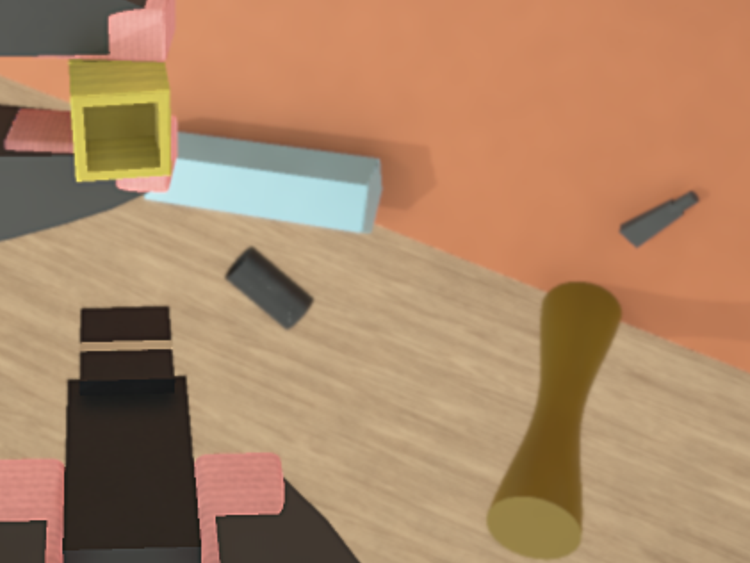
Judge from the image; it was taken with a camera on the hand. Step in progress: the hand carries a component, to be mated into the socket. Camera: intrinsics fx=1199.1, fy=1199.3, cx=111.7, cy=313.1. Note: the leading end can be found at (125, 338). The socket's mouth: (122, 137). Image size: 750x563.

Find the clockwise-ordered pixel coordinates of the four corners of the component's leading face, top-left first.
(82, 307), (167, 305), (167, 368), (86, 370)

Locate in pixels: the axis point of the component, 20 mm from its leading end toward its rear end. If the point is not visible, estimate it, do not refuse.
(129, 452)

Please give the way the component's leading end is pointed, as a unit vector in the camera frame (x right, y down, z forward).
[-0.01, -0.64, 0.77]

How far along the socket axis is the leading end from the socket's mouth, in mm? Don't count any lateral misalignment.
53.2 mm

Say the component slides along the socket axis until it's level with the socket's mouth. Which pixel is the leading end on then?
(106, 130)

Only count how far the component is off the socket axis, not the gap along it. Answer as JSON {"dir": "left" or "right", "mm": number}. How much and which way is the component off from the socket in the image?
{"dir": "left", "mm": 2.5}

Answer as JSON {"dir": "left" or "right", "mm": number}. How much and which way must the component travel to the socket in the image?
{"dir": "right", "mm": 2.5}

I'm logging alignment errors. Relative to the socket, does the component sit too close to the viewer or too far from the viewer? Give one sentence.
It sits too close to the viewer.

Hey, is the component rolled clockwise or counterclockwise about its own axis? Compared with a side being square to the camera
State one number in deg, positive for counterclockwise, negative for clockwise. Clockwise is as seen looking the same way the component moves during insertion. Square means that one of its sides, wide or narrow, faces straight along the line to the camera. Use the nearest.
0.0

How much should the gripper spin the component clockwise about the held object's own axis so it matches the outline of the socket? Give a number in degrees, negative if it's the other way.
-0.9

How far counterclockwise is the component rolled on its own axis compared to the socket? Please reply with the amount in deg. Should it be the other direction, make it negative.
-0.9

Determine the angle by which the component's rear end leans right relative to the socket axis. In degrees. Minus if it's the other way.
-2.4

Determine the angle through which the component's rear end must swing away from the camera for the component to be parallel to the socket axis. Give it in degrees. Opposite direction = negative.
-1.3
